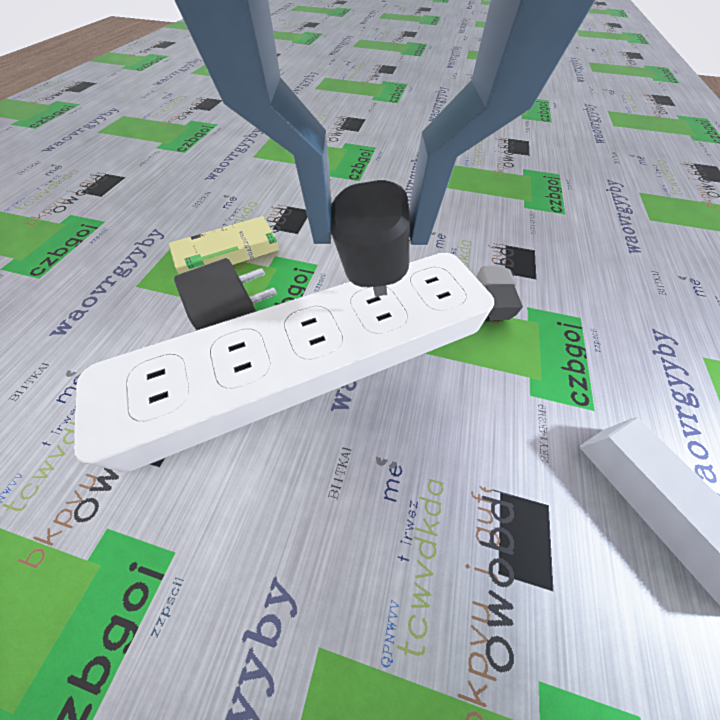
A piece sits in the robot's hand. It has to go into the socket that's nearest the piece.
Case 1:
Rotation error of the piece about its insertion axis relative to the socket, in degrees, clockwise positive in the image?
+24.3

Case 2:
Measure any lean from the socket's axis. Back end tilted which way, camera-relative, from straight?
Toward the camera.

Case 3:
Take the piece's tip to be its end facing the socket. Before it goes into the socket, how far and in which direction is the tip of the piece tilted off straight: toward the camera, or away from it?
13.0° away from the camera

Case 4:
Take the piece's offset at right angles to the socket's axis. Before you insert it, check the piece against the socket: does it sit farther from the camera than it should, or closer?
Farther

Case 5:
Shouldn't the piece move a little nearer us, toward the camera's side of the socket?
Yes

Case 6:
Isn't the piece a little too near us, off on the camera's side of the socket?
No

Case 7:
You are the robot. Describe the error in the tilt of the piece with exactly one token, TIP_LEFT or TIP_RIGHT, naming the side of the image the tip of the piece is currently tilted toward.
TIP_RIGHT

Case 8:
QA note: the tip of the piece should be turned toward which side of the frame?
Left
